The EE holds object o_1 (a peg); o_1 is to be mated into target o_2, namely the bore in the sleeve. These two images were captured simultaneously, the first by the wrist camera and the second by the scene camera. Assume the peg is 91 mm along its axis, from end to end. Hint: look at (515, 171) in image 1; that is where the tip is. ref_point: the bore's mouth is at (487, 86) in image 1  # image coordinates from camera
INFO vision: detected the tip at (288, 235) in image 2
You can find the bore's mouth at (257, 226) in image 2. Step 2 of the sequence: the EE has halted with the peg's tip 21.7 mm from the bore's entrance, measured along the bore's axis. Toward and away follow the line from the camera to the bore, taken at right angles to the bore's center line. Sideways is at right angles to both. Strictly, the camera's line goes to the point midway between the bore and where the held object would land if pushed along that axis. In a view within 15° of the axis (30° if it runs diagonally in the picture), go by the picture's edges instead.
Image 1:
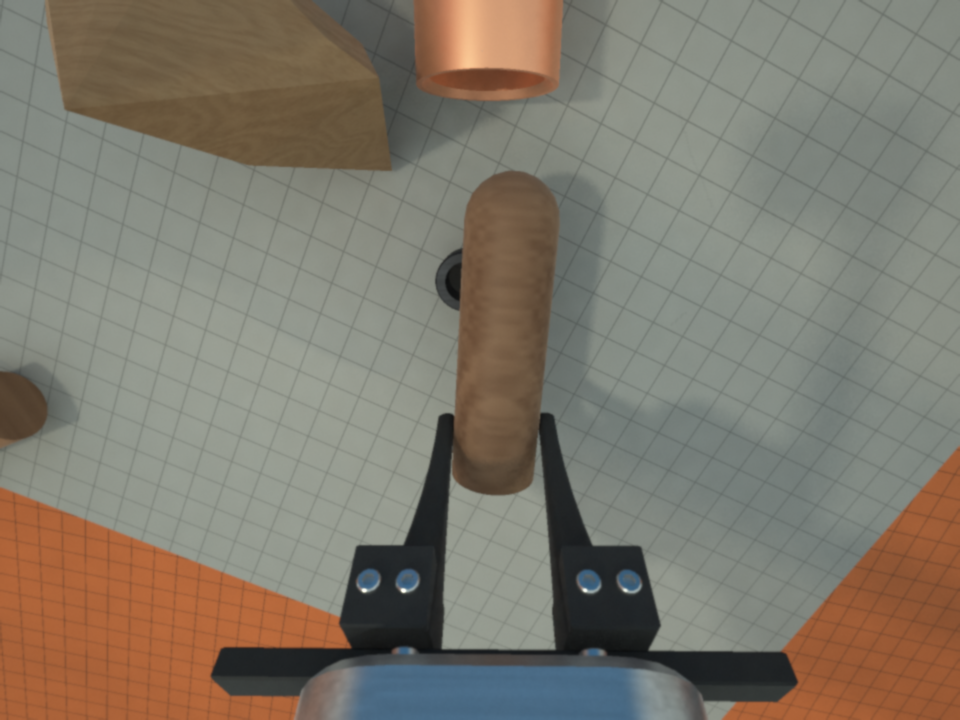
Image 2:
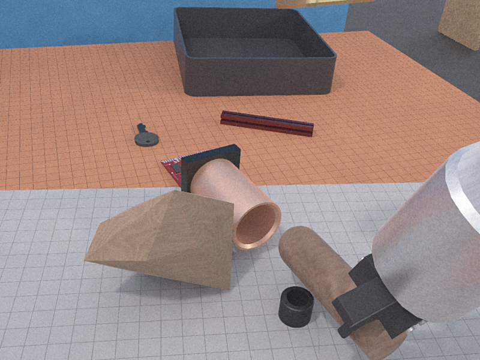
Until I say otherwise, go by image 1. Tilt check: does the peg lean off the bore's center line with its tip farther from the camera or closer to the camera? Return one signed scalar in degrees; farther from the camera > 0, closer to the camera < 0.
1

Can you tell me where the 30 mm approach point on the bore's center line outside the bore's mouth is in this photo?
(486, 204)

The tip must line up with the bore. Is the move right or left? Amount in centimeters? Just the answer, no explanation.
Left, 0.80 cm

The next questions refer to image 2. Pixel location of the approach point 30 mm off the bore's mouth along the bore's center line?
(284, 254)

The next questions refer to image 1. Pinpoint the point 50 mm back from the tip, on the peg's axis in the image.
(502, 350)

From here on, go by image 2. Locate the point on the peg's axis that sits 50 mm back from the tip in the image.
(338, 287)

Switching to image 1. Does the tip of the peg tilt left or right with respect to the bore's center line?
Right

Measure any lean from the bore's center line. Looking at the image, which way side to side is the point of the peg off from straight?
Right

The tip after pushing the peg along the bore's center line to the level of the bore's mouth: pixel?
(518, 81)

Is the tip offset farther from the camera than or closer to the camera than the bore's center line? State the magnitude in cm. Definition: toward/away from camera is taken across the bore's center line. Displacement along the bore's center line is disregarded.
Closer, 0.61 cm

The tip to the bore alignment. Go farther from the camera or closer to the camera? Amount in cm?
Farther, 0.61 cm

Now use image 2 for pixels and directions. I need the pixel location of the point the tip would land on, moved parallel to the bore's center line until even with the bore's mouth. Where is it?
(268, 215)

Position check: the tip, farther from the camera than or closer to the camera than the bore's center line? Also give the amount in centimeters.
0.00 cm
